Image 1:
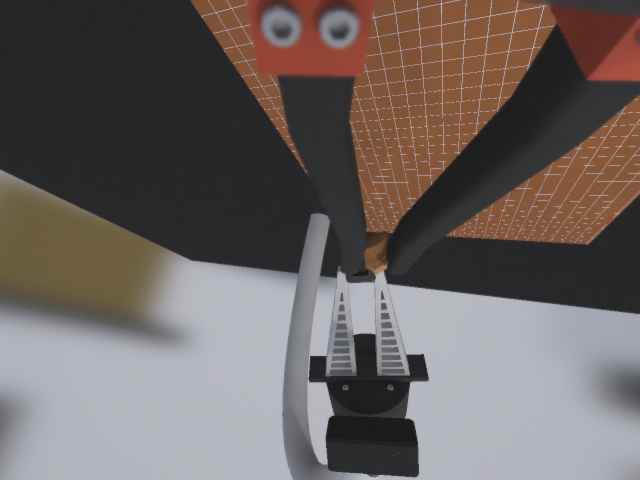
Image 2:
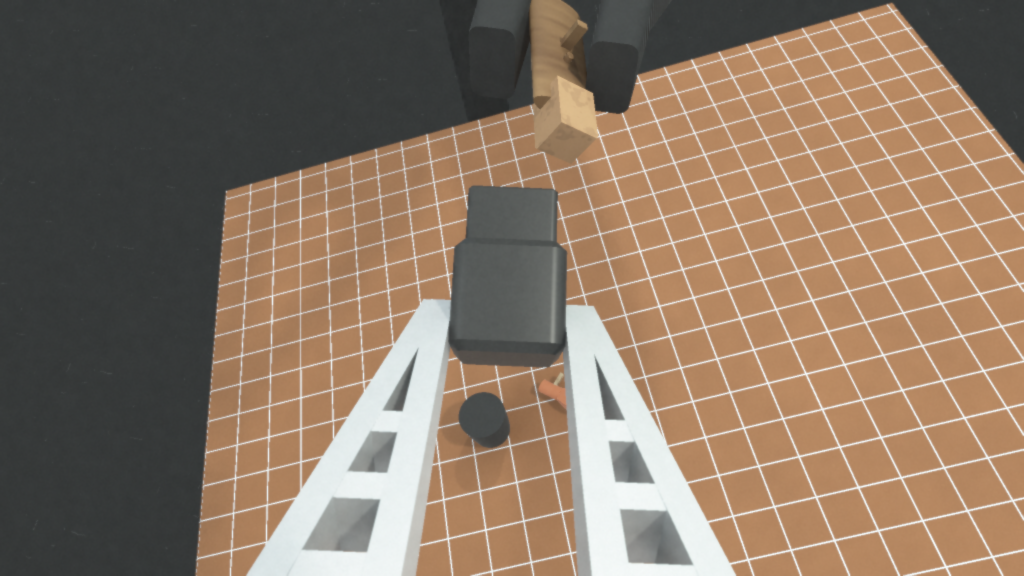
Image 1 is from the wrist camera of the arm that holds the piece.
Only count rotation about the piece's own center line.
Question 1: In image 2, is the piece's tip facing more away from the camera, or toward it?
toward

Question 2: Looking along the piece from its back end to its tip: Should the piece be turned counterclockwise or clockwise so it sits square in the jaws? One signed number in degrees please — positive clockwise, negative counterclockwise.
32
